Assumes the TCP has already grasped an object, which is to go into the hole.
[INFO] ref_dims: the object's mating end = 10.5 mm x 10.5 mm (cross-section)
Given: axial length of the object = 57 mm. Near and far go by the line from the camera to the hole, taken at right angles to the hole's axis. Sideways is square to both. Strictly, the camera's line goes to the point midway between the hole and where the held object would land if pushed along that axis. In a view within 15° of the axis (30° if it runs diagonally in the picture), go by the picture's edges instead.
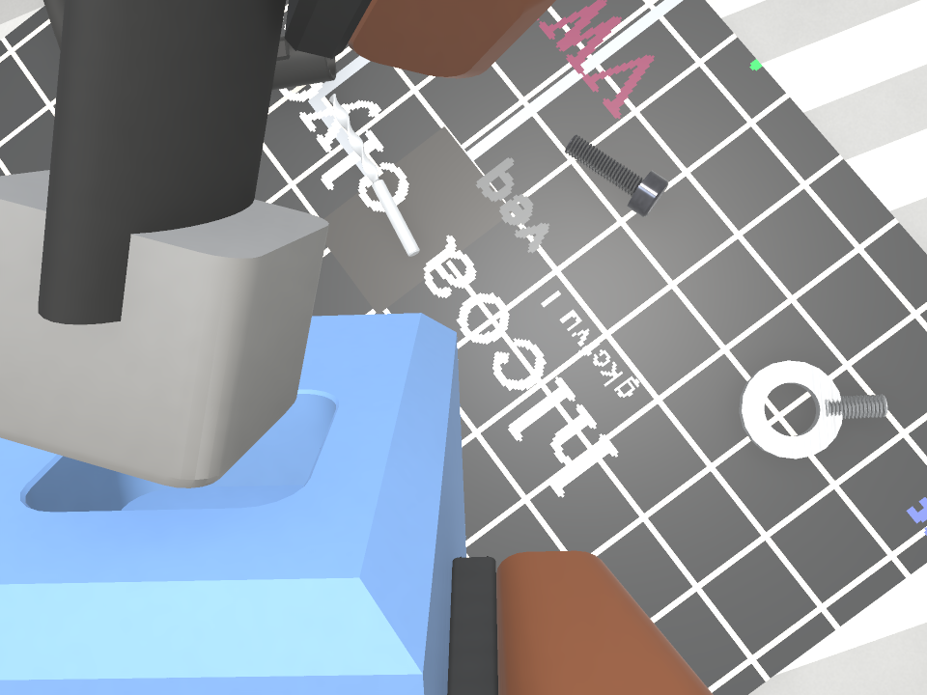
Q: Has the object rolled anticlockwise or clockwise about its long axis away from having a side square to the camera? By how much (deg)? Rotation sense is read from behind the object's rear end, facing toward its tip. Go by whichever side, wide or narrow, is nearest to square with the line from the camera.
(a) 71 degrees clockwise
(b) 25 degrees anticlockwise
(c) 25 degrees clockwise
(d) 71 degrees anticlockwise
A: c

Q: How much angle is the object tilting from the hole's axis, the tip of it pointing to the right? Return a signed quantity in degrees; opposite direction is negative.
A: -15

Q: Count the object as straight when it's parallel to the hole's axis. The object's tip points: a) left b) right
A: a

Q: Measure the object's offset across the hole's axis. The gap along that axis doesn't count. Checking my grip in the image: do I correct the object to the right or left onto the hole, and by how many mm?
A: Right, 2.0 mm

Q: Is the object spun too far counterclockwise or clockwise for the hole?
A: Clockwise

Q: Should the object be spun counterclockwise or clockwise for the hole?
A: Counterclockwise

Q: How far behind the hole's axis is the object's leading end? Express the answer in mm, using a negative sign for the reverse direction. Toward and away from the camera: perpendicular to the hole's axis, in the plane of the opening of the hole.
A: -3.7
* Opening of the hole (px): x=195, y=442
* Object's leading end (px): x=140, y=410
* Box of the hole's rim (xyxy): [3, 389, 342, 510]
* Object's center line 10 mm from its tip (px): x=171, y=170
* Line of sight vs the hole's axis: 66 degrees
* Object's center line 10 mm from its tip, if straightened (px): x=96, y=164
